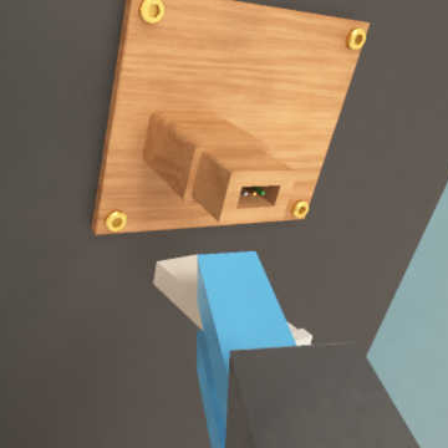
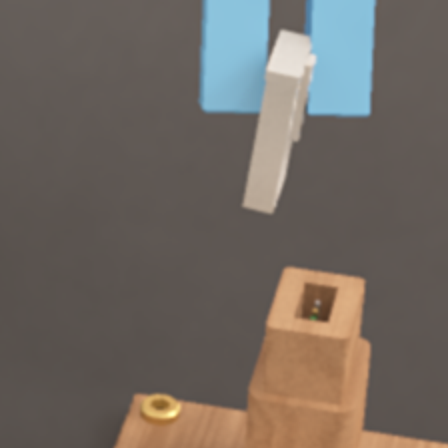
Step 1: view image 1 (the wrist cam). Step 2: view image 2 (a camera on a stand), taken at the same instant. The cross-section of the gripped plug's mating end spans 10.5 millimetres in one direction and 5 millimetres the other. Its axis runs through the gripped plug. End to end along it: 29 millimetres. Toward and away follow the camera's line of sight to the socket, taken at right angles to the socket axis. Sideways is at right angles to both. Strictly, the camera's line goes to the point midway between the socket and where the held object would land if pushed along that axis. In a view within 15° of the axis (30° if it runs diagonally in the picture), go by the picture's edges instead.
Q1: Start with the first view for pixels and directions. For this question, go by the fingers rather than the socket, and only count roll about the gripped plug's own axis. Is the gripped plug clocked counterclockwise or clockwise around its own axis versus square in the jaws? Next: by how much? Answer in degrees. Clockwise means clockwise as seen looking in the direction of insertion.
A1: clockwise, 15°
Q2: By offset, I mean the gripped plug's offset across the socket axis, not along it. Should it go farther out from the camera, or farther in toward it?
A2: Farther out from the camera, 9.4 mm.
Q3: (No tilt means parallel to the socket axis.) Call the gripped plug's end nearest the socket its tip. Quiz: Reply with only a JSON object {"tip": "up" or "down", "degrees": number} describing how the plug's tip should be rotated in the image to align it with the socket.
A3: {"tip": "up", "degrees": 9}
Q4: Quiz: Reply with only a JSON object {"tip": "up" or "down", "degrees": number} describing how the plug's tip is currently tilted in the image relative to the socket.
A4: {"tip": "down", "degrees": 9}
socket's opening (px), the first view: (258,196)
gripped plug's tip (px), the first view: (174,268)
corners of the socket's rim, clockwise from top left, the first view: (242,186), (280,185), (274,206), (235,208)
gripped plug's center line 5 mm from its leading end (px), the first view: (189,280)
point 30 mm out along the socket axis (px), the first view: (366,277)
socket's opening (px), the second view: (316,302)
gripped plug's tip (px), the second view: (263,193)
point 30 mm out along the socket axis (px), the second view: (330,139)
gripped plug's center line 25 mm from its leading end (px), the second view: (286,73)
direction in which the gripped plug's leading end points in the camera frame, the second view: [-0.09, 0.80, 0.59]
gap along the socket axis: 5.7 mm
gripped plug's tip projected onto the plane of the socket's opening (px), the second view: (261,222)
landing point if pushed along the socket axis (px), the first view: (162,252)
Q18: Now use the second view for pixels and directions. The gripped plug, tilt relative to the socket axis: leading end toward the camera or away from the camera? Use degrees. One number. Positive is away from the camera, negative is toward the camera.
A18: 8
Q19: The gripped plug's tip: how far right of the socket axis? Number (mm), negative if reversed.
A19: -10.0
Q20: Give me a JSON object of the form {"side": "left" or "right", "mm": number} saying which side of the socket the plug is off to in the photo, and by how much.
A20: {"side": "left", "mm": 10.0}
